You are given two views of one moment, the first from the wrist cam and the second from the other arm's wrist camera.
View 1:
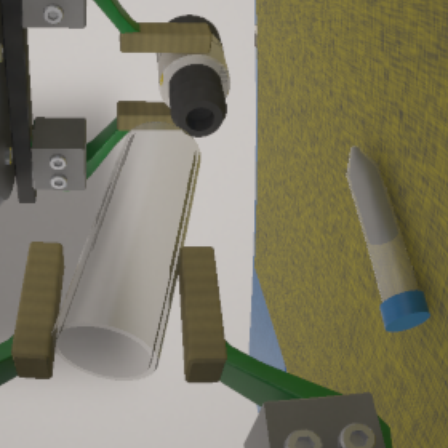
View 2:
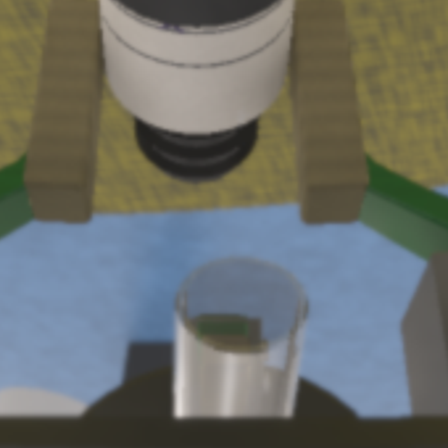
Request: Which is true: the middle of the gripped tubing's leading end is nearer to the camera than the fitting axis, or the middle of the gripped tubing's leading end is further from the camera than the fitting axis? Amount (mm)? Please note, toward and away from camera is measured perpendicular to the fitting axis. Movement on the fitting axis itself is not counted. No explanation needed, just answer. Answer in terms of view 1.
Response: 8.3 mm nearer

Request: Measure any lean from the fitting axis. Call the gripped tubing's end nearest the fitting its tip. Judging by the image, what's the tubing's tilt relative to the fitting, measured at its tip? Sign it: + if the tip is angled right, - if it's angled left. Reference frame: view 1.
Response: 12°
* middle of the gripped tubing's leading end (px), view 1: (161, 153)
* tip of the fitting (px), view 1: (200, 119)
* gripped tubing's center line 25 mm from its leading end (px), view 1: (139, 232)
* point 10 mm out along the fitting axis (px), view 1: (203, 142)
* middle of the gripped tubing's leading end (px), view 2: (242, 302)
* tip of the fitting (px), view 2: (196, 145)
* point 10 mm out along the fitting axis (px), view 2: (196, 187)
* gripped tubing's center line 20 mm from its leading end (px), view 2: (235, 379)
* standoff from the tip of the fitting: 22.6 mm
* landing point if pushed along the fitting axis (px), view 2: (248, 220)
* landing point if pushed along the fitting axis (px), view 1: (158, 98)

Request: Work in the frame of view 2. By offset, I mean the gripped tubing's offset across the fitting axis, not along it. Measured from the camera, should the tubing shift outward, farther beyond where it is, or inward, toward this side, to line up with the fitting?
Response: Outward

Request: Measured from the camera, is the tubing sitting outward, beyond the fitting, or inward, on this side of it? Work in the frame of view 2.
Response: Inward
